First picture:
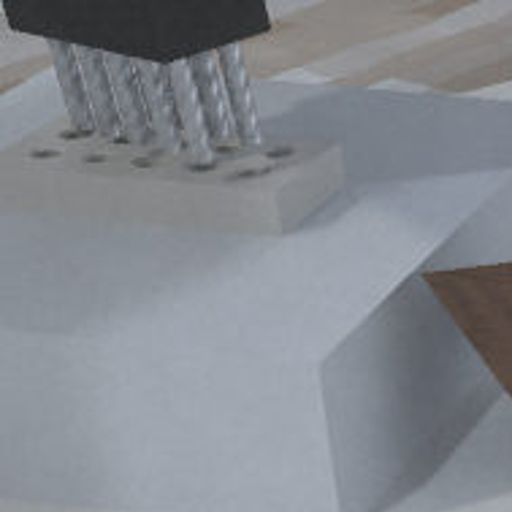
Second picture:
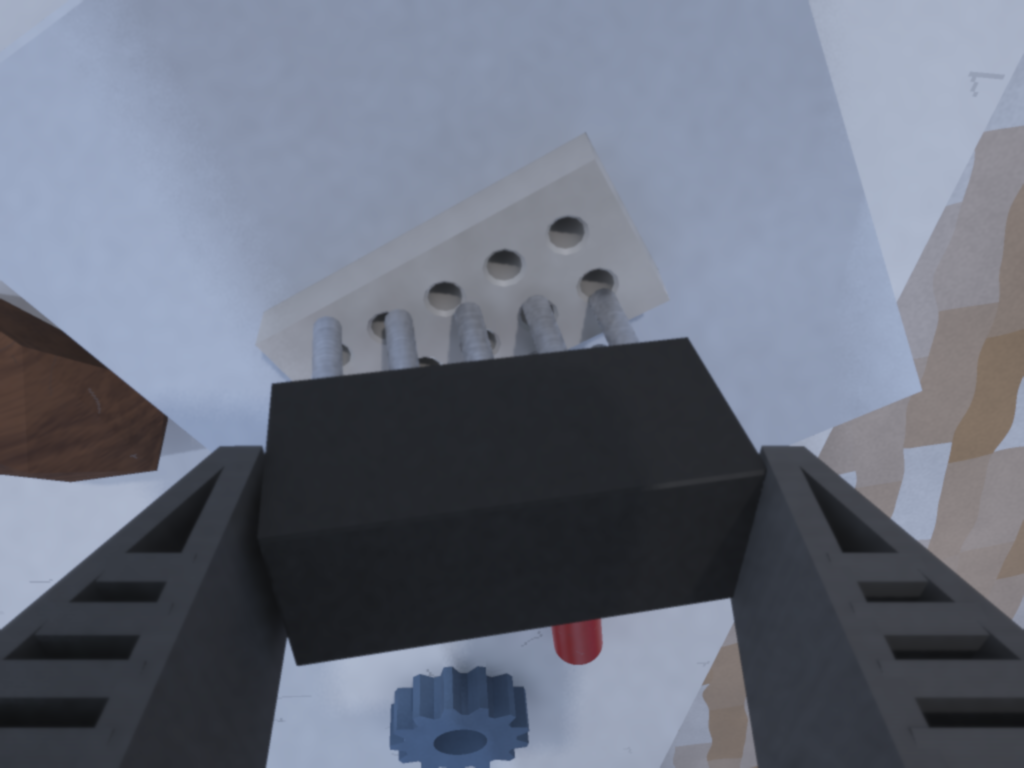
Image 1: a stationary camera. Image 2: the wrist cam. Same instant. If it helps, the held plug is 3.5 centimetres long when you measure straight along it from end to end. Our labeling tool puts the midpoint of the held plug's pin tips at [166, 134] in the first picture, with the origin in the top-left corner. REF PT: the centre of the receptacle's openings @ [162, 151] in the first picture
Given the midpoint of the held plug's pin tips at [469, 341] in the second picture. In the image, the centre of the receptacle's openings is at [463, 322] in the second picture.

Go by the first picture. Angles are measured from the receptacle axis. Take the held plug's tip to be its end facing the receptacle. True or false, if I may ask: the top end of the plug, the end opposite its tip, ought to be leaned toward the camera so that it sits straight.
True
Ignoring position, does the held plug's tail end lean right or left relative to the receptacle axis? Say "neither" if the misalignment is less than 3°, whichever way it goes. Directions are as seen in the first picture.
left
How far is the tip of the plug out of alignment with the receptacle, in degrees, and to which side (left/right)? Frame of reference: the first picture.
5 degrees, right
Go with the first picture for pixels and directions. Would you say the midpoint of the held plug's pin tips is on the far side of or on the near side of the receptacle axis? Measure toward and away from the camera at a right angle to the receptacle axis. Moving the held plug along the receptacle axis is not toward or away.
far side
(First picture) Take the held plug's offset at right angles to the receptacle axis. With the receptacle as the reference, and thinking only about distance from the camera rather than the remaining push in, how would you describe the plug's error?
Further from the camera than the target
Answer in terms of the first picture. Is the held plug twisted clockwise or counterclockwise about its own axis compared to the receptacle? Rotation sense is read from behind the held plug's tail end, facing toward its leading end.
clockwise
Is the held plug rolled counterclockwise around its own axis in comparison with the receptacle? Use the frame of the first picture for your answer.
no
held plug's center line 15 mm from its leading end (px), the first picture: [137, 30]
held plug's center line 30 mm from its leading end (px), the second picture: [514, 531]
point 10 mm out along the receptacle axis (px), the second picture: [466, 376]
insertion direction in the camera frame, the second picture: [-0.08, -0.65, 0.75]
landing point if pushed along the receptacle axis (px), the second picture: [468, 331]
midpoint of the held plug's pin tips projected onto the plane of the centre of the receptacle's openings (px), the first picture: [168, 148]
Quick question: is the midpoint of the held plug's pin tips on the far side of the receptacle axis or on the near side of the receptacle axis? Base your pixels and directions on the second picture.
far side
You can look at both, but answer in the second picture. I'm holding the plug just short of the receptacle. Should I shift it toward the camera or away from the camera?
I should shift it toward the camera.
